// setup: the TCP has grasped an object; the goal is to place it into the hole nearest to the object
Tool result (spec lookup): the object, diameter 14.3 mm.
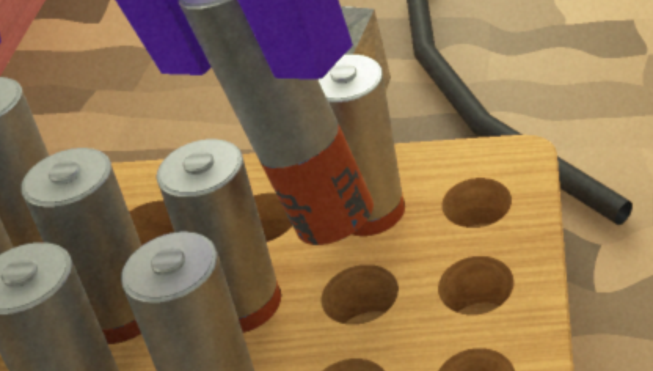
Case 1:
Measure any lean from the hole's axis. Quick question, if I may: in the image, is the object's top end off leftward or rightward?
It is off 10.5° leftward.
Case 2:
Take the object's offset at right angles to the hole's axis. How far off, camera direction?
1.9 mm too close to the camera.
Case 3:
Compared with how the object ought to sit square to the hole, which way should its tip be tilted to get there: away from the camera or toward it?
Away from the camera
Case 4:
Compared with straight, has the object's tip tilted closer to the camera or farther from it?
Closer to the camera.
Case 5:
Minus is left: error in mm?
-1.4 mm
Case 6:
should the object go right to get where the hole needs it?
yes
